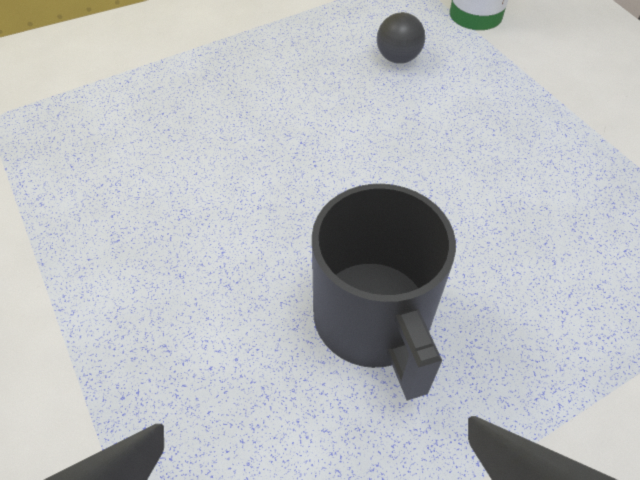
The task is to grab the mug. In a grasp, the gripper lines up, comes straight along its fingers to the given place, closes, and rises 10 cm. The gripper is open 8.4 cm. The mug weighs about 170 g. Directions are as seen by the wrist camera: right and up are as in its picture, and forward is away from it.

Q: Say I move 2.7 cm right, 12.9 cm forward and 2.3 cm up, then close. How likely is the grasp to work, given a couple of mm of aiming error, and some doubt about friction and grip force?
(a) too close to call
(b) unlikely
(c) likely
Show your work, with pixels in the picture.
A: Open fingertips: [288, 301] and [455, 298]
Their height above the table: 5.9 cm
Way in: clear.
The fingers overlap it by 2.2 cm from their tips.
Width at the pads: 5.0 cm
Once gripped, the pads press on it head-on.
Weight: about 170 g
Center of mass: [380, 293]
The pads can hold that.
Answer: c
